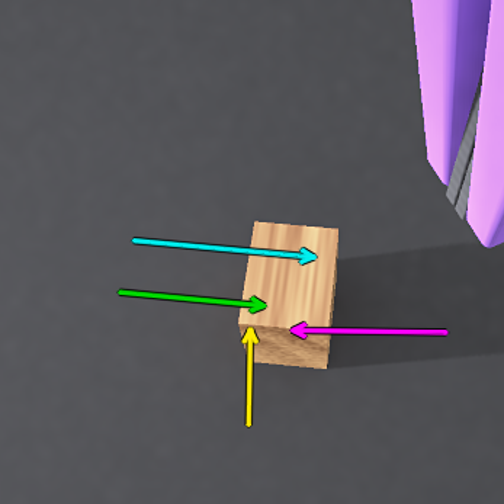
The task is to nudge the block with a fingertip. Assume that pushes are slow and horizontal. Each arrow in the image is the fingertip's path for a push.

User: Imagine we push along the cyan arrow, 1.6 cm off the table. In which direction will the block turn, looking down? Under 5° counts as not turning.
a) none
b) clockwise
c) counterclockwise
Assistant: b
